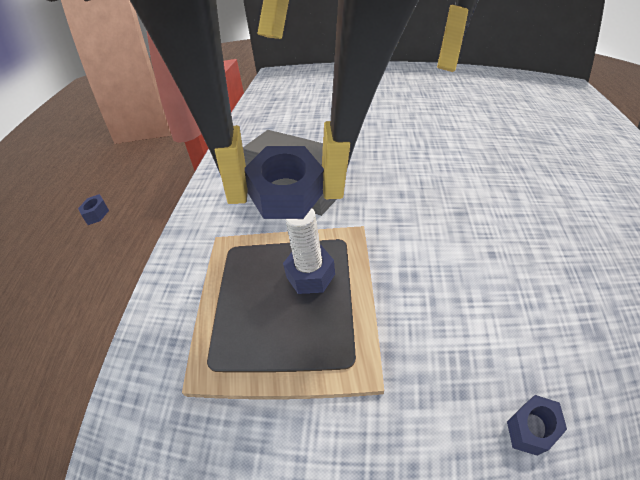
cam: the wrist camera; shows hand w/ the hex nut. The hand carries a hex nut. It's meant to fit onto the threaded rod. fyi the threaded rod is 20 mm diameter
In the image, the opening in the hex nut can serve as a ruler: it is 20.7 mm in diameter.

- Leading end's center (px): (285, 193)
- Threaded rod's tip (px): (300, 214)
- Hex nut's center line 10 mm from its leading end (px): (284, 179)
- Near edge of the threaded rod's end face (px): (302, 224)
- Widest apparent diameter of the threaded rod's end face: 29 px
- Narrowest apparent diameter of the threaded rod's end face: 19 px
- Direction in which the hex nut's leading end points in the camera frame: [-0.03, 0.57, 0.82]
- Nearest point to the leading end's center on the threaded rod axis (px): (290, 158)
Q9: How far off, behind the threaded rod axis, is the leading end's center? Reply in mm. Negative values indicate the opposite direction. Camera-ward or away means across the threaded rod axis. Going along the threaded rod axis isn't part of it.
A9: -30.6
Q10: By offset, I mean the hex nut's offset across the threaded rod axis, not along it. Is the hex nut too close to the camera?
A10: Yes.
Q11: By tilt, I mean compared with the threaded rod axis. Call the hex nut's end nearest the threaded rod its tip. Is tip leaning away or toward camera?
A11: away
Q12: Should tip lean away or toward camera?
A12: toward
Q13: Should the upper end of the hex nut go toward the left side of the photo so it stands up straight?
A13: Yes
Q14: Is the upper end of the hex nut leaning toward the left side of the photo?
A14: No
